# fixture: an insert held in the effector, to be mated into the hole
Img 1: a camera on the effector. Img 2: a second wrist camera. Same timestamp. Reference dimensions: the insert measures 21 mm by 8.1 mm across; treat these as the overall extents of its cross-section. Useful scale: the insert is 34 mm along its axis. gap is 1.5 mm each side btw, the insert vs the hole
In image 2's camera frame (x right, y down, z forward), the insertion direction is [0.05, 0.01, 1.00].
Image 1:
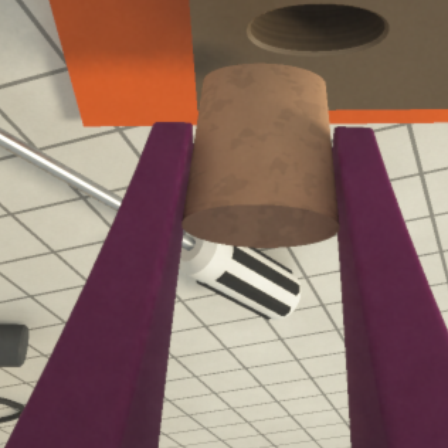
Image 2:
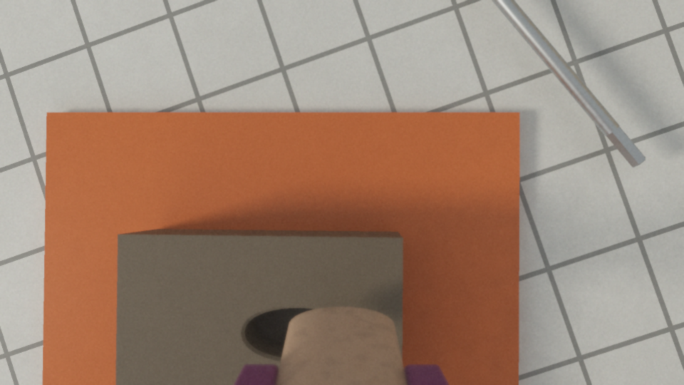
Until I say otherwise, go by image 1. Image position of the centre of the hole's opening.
(318, 30)

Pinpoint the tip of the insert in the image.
(264, 83)

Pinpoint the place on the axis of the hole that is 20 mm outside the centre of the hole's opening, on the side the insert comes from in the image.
(329, 116)

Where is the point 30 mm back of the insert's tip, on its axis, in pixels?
(261, 205)

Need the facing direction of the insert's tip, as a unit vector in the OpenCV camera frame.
[0.00, -0.61, 0.79]

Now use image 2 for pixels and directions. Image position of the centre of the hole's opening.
(298, 334)

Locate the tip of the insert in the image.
(341, 326)

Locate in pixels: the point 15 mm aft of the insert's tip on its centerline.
(341, 364)

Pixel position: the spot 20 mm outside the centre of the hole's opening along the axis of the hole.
(283, 362)

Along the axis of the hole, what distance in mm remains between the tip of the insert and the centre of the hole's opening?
8.8 mm

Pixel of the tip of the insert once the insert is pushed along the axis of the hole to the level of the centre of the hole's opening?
(343, 316)

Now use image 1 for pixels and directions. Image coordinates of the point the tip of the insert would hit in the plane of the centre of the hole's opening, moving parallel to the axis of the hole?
(262, 48)

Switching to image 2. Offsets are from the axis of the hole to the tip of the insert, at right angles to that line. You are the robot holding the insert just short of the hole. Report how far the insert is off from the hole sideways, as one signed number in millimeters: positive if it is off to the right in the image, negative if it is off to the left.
+9.7 mm

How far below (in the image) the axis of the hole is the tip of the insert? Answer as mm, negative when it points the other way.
-3.9

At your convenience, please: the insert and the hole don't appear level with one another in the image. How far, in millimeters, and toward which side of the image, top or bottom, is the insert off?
Toward the top, 3.9 mm

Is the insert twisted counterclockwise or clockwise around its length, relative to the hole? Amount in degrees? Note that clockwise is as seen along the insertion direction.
0°

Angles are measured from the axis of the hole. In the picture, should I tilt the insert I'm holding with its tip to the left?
No

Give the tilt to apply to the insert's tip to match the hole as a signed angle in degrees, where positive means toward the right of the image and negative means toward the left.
+3°

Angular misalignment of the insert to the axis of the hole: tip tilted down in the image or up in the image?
up

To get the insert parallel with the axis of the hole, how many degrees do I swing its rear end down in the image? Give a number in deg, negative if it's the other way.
-12

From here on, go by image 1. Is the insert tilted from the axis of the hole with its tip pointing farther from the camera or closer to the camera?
farther

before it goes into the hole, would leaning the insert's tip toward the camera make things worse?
no

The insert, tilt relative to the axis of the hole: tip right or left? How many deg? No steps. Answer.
right, 2°
